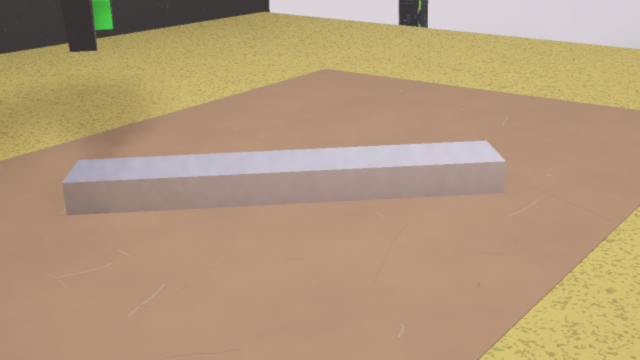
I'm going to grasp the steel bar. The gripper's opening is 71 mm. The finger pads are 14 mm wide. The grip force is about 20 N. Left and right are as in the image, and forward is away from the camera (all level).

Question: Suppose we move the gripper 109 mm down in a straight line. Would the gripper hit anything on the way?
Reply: Yes.
